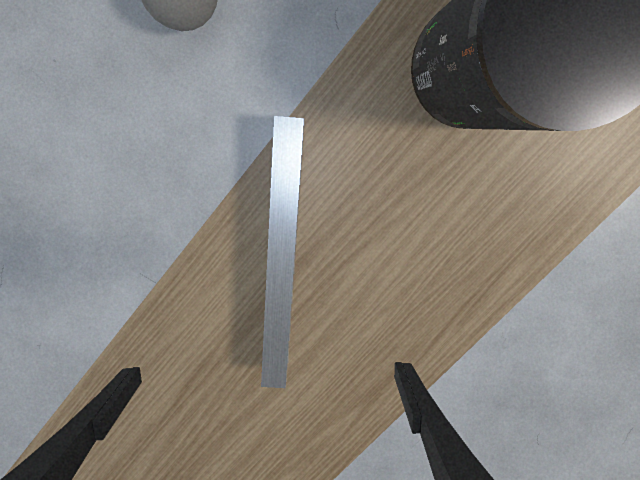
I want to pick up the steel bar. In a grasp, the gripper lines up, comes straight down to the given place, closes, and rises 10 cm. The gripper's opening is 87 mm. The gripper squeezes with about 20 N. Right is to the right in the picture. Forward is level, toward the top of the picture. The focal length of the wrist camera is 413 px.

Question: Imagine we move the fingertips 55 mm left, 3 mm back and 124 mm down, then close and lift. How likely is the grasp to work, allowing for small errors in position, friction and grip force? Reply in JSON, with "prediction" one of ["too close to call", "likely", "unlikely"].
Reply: {"prediction": "unlikely"}

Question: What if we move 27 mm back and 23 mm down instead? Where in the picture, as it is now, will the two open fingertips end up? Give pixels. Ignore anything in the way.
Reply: [171, 398] and [380, 394]

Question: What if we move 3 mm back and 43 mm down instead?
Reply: [180, 324] and [375, 321]

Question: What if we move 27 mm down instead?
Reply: [168, 335] and [381, 331]

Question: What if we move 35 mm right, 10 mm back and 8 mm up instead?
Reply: [239, 414] and [500, 408]
